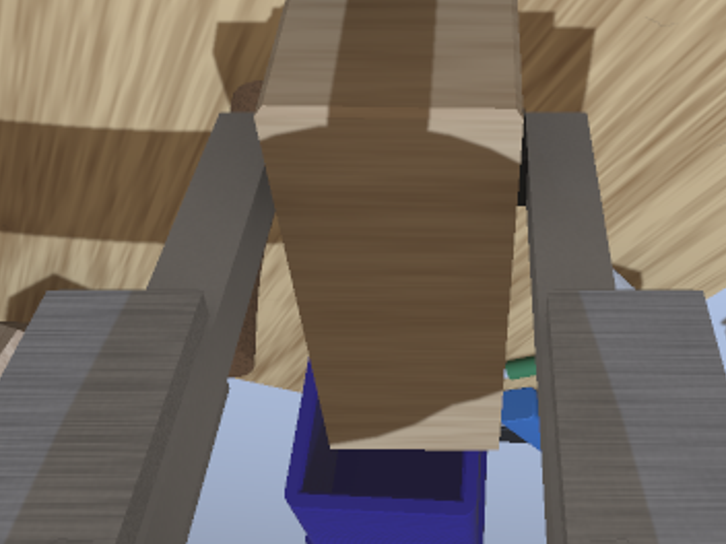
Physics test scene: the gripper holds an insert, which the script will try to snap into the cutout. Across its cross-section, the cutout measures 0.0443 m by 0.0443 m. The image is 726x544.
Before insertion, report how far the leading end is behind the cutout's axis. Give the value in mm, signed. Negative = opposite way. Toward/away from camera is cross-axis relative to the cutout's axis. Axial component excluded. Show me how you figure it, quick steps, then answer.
Leading end at (419, 374), cutout at (389, 412)
Gap along the axis ≈ 30.8 mm
Pushed straight in, it lands at (424, 415)
Its miss has a component of 10.2 px toward the viewer
Scale that way ≈ 3.41 px/mm
Offset = 10.2 / 3.41 = 3.0 mm
=> -3.0

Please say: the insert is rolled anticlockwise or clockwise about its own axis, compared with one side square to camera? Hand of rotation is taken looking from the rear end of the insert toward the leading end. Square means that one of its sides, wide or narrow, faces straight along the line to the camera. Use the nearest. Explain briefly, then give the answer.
Across its leading end, its midline runs from (345, 373) to (492, 374)
Square to the camera, that would run from (345, 380) to (492, 367)
So it's rolled about 6° clockwise
=> Clockwise

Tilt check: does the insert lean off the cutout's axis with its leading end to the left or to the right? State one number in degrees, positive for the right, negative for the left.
-2

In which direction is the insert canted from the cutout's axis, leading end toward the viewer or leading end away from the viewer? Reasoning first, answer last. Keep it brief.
If it were straight, the insert would be seen about 22° from end-on
It's seen about 28° from end-on
Its rear end leans 28 - 22 = 6° away from the viewer, so its leading end points toward the viewer
=> Toward
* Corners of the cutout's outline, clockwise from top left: (326, 337), (469, 344), (460, 497), (300, 489)
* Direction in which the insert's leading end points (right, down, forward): [-0.02, 0.73, 0.69]
